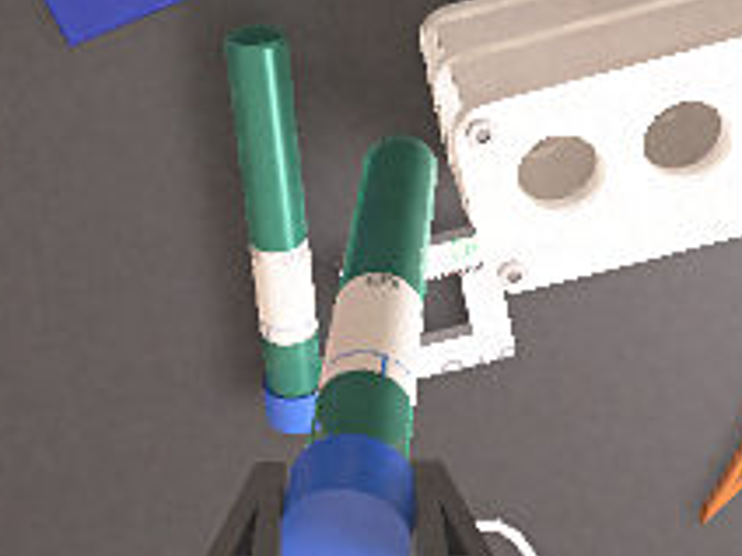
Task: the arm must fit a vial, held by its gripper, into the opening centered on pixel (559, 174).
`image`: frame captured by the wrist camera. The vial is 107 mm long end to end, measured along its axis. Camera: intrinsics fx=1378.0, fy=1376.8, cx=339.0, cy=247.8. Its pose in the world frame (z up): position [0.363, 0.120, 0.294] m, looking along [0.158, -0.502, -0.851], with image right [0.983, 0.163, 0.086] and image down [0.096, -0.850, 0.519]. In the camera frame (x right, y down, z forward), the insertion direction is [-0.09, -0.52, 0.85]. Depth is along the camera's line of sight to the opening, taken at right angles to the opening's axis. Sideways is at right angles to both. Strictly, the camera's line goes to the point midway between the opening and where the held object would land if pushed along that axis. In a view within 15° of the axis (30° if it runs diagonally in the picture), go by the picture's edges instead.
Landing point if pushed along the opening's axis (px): (394, 141)
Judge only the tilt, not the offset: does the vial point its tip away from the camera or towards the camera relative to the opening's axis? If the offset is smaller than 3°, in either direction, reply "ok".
Away
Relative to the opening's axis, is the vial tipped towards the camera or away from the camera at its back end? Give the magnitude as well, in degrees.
Towards, 6°
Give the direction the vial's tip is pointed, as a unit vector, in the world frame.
[0.19, 0.00, -0.98]
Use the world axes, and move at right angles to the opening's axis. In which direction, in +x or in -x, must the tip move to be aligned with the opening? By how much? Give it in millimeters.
+x, 34.9 mm
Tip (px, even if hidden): (400, 164)
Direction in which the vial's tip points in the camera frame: [0.10, -0.49, 0.87]
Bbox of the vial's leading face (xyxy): [368, 134, 432, 192]
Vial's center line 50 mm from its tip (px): (380, 301)
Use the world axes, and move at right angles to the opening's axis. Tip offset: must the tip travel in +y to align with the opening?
No
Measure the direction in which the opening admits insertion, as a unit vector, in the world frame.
[0.00, 0.00, -1.00]
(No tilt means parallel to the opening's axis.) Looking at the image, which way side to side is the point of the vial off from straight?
Right
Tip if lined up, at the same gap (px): (570, 198)
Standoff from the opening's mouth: 9.7 mm
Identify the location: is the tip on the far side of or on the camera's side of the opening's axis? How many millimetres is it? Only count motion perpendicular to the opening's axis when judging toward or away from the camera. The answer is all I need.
Camera's side, 20.5 mm
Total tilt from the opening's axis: 11°
